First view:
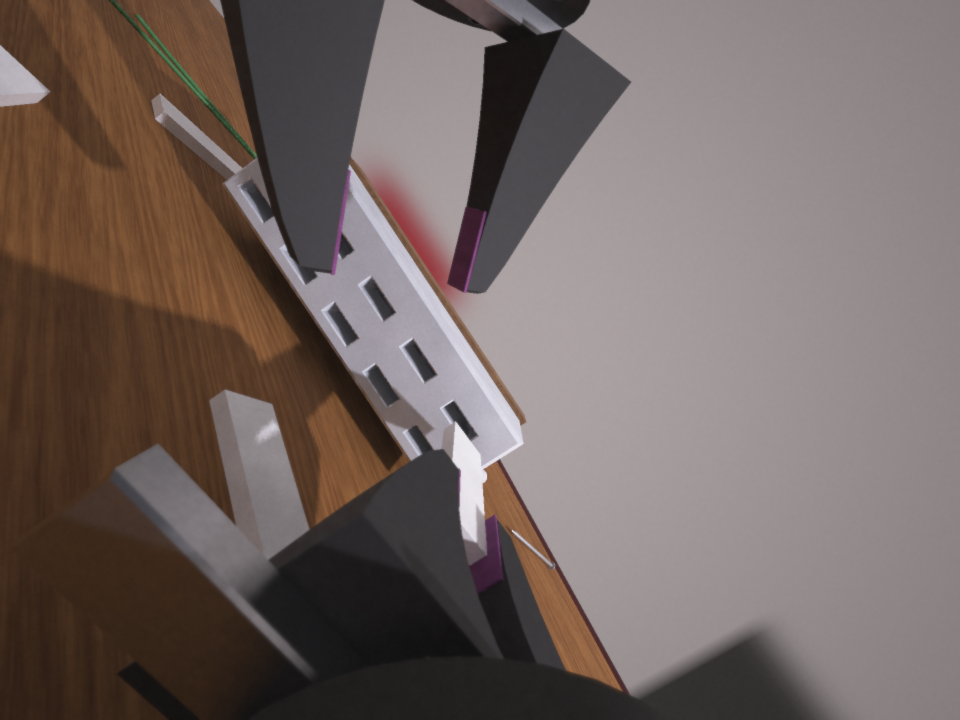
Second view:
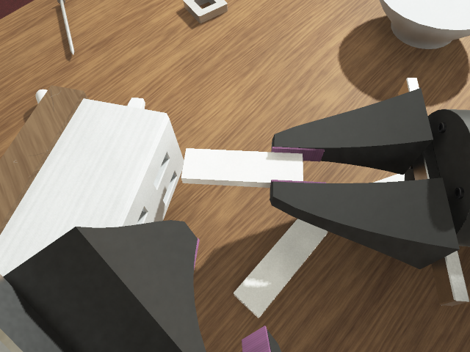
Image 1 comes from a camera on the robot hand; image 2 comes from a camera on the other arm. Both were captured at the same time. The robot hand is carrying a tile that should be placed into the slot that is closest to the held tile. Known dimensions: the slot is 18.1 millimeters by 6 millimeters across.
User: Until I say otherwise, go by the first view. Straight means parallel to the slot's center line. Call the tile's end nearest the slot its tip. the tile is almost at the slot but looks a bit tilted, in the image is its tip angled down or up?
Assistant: its tip is angled up.

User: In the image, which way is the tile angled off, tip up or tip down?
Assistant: Tip up

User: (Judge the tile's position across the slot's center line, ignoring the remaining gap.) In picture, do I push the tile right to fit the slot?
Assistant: No

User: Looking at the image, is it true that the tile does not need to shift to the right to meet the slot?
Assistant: Yes

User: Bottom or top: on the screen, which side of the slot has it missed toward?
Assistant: bottom

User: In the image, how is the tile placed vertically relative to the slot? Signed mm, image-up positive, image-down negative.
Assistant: -5.9 mm

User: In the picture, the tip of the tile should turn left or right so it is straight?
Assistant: right
